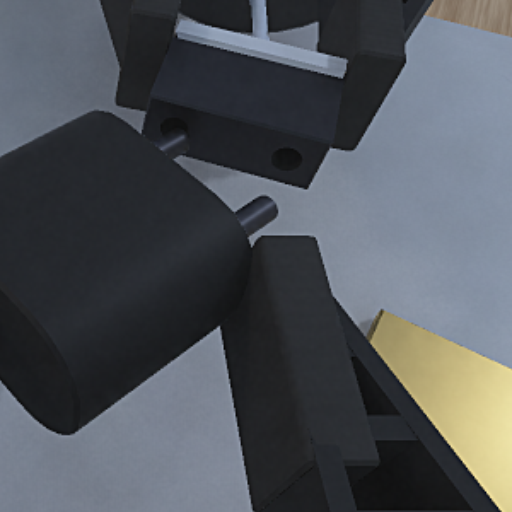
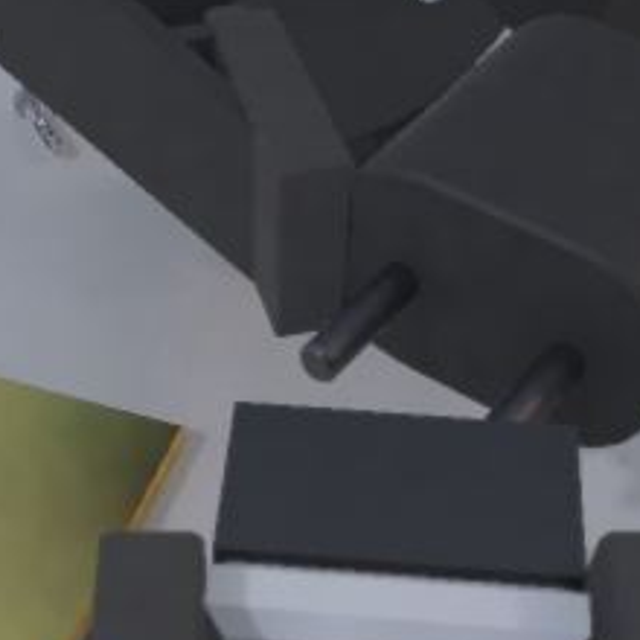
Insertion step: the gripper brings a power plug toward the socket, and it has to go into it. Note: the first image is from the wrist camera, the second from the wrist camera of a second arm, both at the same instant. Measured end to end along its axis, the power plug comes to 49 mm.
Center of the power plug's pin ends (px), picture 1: (223, 171)
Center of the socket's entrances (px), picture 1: (229, 144)
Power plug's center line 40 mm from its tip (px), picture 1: (31, 289)
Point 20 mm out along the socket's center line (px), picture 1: (204, 230)
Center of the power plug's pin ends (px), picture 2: (396, 410)
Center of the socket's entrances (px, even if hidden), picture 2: (398, 452)
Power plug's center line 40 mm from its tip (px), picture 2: (600, 190)
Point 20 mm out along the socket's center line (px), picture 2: (405, 304)
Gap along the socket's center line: 5.9 mm
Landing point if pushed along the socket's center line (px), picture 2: (393, 457)
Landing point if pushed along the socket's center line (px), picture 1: (230, 147)
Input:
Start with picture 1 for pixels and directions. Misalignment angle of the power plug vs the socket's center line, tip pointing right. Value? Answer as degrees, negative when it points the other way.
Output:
+31.3
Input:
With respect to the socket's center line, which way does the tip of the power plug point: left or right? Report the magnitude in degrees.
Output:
Right, 31.3 degrees
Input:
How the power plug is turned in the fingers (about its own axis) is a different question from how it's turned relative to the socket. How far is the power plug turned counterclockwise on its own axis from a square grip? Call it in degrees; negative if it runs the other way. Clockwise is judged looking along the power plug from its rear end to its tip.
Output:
-1.8
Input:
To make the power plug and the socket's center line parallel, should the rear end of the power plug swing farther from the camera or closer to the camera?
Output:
Farther
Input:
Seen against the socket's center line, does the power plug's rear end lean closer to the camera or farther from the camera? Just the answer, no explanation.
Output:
Closer
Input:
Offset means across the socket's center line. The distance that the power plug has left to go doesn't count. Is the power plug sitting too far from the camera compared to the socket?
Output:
Yes
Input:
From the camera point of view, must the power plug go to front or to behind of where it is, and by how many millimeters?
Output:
To front, 0.7 mm
